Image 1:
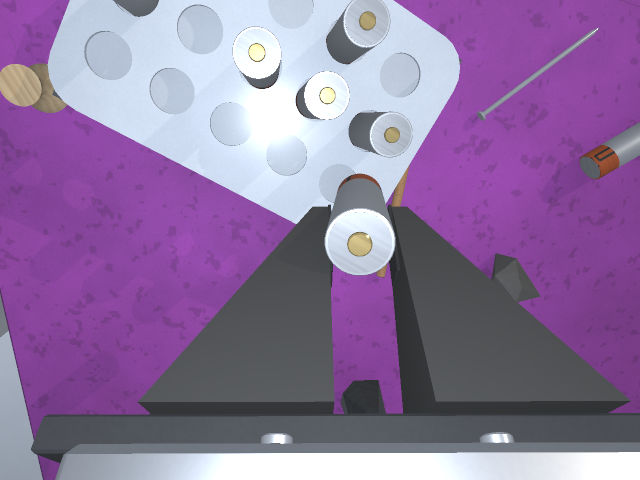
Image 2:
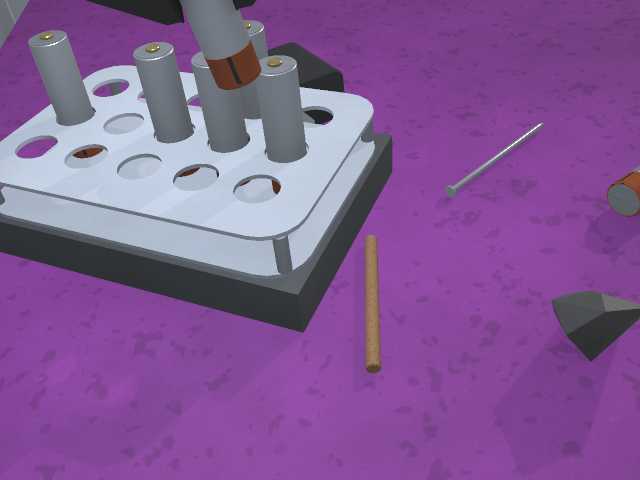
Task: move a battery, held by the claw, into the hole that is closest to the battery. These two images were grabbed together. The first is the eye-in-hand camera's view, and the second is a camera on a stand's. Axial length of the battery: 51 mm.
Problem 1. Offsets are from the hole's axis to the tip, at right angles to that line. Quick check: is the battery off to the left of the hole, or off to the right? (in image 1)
It's off to the right.
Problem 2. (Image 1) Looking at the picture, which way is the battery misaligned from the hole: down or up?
Up
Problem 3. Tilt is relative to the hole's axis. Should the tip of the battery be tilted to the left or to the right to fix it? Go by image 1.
The tip should be tilted to the left.
